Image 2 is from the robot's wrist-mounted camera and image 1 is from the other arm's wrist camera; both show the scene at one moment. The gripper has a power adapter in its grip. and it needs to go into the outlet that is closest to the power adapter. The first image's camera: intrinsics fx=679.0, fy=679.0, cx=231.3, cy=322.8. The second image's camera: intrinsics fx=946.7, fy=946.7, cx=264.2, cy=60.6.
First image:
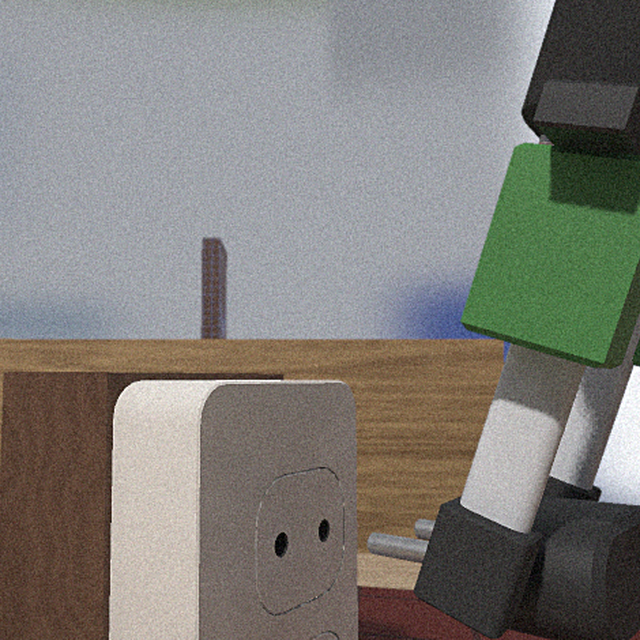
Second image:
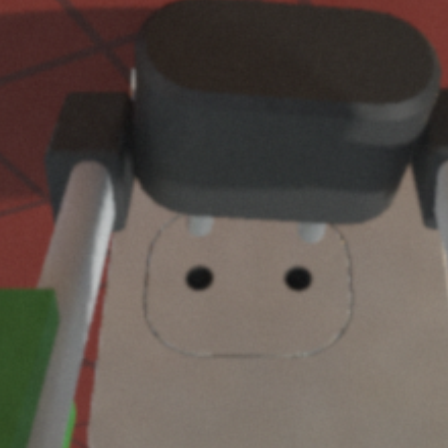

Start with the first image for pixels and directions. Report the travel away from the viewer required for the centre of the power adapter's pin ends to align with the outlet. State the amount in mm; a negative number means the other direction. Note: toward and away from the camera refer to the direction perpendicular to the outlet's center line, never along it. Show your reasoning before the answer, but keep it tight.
The first image: leading end at [395, 535], outlet at [303, 537]
The second image: leading end at [254, 229], outlet at [248, 278]
Let g be the gap along the axis, d the offset away from the first image's camera, and s the offset downward in the first image
s ≈ -3.9 mm
In the first image it looks 19.7 mm out along the axis: 0.85 g + 0.53 d + 0.01 s = 19.7
In the second image it looks 1.1 mm across the axis (right is positive): -0.96 d + 0.27 s = 1.1
Solving: g = 24.6 mm, d = -2.2 mm
So: 2.2
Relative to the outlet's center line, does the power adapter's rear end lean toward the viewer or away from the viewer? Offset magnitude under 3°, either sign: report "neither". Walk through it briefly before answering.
Leading end at [395, 535]
30 mm back along its center line: [536, 558]
If it were straight, that would be at [542, 559]
The difference has a component of 4.7 px toward the viewer
At about 1.47 px/mm, that's 4.7 / 1.47 = 3.2 mm
Its rear end leans asin(3.2 / 30) = 6° that way, so its leading end points away from the viewer
So: toward
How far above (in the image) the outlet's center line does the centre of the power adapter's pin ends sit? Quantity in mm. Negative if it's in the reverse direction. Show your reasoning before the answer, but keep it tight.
Leading end at [395, 535], outlet at [303, 537]
Gap along the axis ≈ 24.6 mm
Pushed straight in, it lands at [301, 520]
Its miss has a component of 16.7 px toward the top of the picture
Scale that way ≈ 4.3 px/mm
Offset = 16.7 / 4.3 = 3.9 mm
So: 3.9
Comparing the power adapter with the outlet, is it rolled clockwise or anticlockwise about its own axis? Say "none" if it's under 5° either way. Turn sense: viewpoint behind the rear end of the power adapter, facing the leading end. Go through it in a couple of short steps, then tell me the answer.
Across its leading end, its midline runs from [395, 525] to [396, 545]
Matched to the outlet, that would run from [395, 525] to [396, 545]
So it's rolled about 0°
So: none
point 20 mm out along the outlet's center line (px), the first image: [379, 551]
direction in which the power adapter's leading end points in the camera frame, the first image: [-0.71, 0.08, 0.70]
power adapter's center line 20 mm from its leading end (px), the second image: [268, 164]
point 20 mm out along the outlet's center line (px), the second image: [248, 222]
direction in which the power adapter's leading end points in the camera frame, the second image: [-0.11, 0.64, 0.76]
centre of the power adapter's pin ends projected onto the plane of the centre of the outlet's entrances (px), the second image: [254, 298]
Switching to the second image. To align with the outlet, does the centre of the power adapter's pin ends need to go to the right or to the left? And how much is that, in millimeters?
1.1 mm left
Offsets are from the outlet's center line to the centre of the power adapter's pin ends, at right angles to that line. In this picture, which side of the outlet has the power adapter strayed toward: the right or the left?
It has strayed toward the right.
